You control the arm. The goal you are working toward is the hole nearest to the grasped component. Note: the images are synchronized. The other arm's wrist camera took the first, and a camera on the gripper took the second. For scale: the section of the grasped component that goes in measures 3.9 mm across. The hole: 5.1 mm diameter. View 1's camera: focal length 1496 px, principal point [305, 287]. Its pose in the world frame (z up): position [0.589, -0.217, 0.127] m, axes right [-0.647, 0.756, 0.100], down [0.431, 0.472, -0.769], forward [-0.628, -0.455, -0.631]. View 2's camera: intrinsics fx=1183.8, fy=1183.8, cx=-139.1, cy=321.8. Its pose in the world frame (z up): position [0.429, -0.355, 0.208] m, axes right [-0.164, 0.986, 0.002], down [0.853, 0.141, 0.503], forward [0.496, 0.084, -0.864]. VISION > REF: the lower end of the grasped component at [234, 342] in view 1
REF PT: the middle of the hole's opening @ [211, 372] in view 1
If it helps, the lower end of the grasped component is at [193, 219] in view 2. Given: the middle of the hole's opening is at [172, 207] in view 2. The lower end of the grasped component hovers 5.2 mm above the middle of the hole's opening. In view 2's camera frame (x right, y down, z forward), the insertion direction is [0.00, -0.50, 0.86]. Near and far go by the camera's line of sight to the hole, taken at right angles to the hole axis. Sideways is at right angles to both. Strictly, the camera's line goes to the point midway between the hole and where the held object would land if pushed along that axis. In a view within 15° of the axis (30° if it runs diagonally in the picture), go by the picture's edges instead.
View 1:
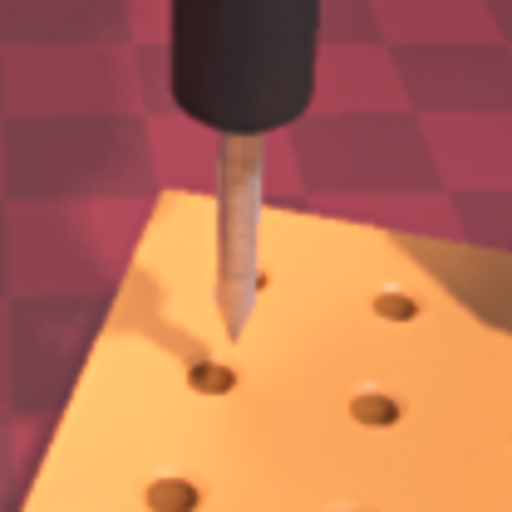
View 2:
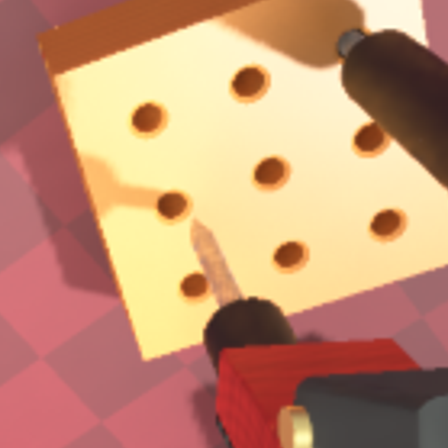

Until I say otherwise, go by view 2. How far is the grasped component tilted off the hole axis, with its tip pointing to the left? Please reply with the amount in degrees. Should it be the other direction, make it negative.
-2.7
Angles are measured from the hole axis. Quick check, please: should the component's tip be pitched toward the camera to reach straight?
No
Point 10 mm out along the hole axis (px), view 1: [218, 298]
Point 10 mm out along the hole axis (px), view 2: [186, 232]
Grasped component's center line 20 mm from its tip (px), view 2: [224, 286]
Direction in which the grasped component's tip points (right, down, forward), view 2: [-0.01, -0.59, 0.81]
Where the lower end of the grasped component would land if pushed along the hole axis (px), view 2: [185, 206]
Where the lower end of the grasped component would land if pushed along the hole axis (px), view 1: [230, 381]
